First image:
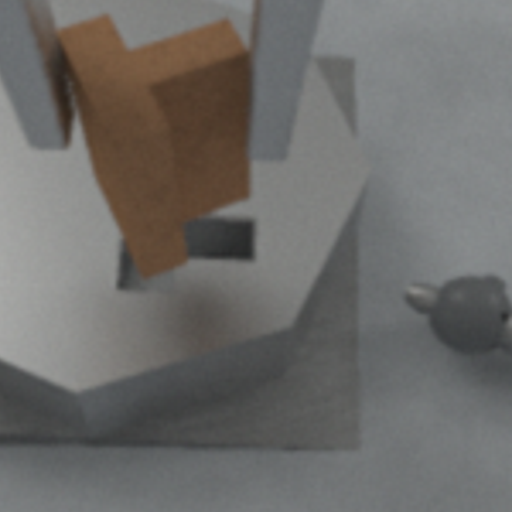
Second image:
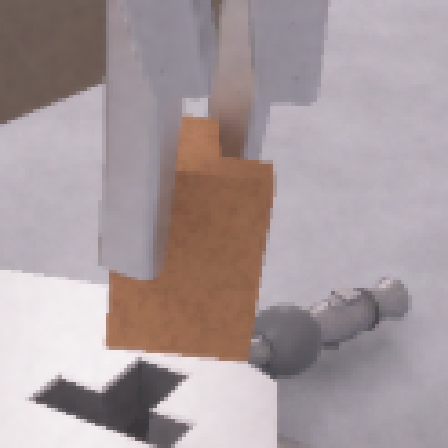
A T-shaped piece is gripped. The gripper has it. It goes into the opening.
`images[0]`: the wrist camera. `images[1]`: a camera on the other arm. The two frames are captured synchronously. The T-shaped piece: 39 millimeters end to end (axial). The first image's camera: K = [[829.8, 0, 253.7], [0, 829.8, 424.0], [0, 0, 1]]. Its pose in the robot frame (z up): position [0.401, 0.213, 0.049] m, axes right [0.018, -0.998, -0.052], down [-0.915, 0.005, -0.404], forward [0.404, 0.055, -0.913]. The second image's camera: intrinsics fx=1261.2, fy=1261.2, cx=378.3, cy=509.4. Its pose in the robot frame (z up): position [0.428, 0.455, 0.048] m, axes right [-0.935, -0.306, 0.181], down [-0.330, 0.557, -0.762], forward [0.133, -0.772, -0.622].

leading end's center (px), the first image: (181, 205)
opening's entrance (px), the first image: (187, 235)
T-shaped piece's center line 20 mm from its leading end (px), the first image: (172, 139)
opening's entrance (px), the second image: (133, 393)
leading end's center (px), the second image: (176, 320)
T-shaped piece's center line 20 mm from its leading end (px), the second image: (186, 234)
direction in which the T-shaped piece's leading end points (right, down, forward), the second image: [-0.20, 0.79, 0.58]
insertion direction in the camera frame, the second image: [-0.21, 0.81, 0.55]
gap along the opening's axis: 21.1 mm
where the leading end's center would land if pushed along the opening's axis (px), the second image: (164, 404)
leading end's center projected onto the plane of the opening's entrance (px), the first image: (185, 261)
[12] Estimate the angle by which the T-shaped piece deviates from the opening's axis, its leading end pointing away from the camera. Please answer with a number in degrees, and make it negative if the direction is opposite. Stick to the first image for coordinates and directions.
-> 0
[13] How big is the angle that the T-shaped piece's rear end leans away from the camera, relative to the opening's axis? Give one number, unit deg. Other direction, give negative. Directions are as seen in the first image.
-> 0
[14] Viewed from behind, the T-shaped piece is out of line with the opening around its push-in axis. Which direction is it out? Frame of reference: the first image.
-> Counterclockwise
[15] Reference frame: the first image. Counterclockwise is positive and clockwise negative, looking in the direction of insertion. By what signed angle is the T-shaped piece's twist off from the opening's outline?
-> +27°
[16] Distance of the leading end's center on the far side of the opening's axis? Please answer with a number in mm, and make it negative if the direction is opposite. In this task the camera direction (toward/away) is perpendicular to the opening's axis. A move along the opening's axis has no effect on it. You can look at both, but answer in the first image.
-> -7.7
